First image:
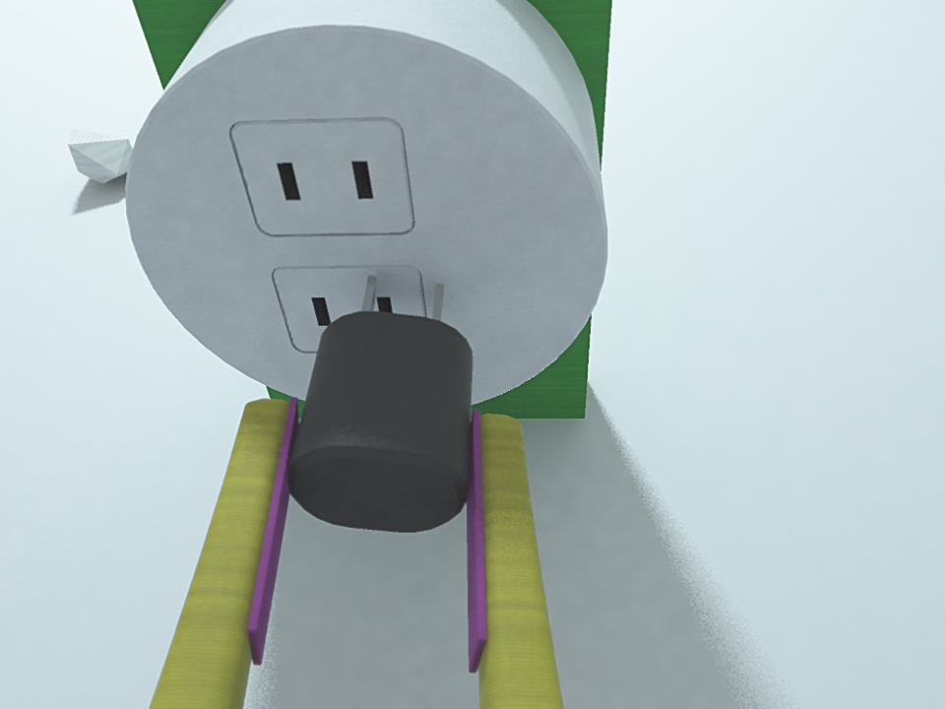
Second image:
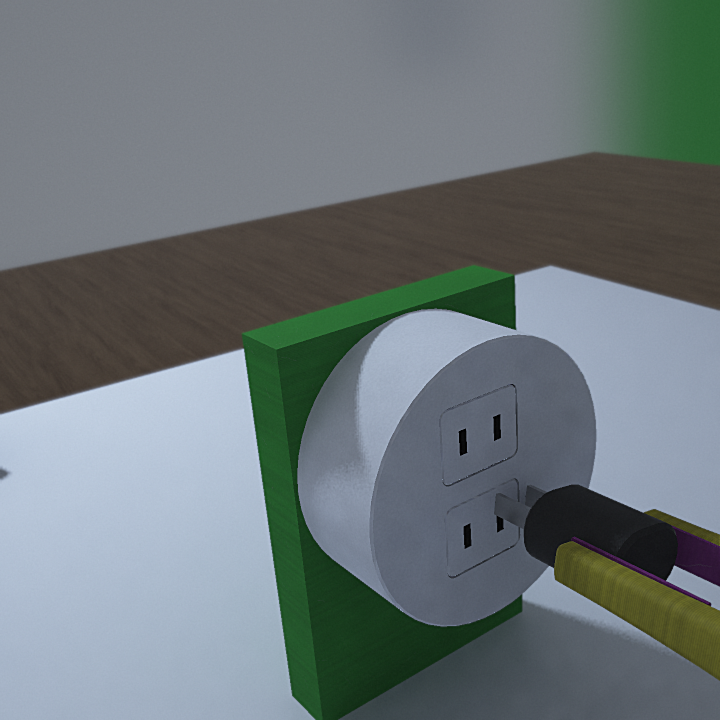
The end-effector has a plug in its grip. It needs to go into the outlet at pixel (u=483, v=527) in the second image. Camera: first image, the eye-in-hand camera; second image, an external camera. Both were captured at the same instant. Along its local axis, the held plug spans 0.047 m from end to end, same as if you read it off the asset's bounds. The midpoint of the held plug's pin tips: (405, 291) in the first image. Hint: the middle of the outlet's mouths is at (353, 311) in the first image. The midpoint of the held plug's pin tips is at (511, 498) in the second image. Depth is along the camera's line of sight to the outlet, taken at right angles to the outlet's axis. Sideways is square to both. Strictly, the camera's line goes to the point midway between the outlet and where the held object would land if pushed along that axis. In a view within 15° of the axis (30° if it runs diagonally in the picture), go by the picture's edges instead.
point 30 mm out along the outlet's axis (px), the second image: (563, 572)
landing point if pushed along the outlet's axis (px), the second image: (510, 498)

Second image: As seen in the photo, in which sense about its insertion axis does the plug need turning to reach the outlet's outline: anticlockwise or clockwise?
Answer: anticlockwise

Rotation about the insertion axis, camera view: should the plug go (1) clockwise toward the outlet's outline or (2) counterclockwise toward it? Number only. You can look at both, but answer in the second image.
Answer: 2

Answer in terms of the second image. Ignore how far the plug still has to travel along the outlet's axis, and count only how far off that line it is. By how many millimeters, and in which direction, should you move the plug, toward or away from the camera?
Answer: 4.6 mm toward the camera

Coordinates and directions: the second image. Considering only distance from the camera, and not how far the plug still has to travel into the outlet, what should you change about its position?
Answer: Move it closer to the camera

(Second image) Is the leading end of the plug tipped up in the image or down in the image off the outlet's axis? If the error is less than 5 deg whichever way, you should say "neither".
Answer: neither
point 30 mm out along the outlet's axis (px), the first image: (326, 430)
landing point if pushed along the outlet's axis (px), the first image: (405, 290)

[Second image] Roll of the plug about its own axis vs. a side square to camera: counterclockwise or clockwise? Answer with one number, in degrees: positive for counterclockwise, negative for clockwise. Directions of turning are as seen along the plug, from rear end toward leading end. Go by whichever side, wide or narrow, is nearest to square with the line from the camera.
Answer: 29

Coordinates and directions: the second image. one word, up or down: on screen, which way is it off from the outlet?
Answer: up
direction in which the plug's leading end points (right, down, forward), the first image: [0.03, -0.70, 0.71]

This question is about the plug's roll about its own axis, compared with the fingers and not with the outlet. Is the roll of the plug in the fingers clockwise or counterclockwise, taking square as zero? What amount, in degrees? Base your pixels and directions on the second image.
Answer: 0 deg
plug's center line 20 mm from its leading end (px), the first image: (394, 366)
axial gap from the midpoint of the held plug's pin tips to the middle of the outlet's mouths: 0.3 mm
